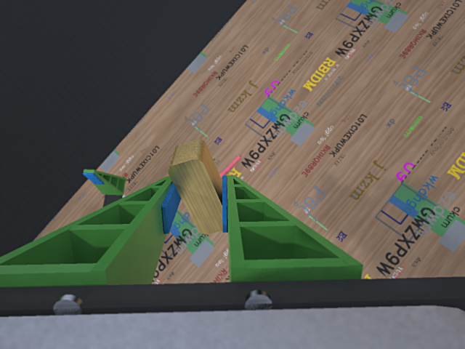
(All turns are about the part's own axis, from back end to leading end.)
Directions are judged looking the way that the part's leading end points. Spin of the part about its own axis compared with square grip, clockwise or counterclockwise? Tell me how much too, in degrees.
Counterclockwise, 18°
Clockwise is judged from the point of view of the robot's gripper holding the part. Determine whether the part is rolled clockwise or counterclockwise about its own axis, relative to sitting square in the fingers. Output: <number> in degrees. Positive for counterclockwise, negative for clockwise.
18
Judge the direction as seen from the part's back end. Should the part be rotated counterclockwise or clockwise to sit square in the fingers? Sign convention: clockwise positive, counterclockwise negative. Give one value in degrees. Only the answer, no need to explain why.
18
